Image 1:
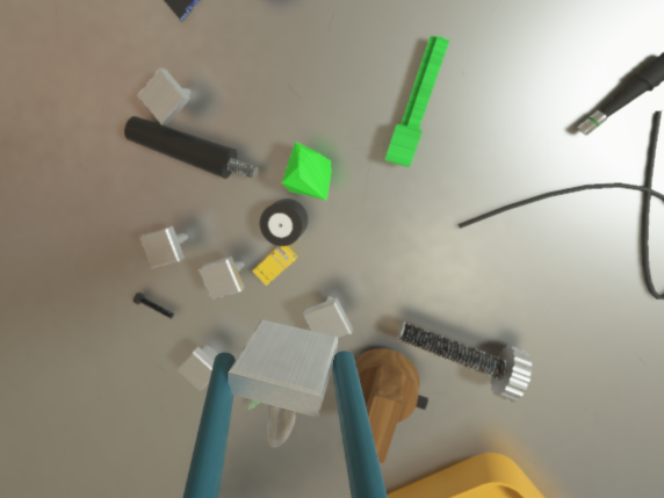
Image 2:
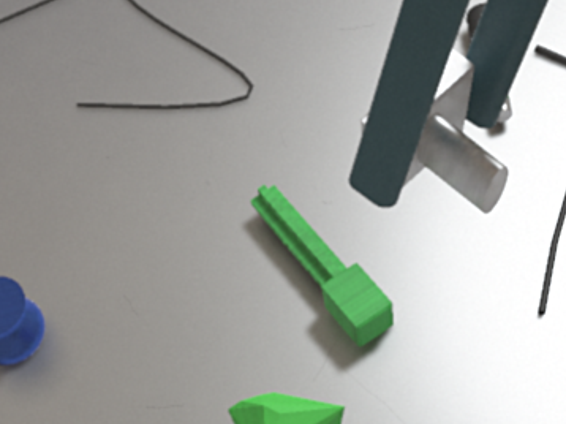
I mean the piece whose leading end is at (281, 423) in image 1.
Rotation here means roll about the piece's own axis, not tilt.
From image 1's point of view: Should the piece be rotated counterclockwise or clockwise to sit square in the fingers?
counterclockwise
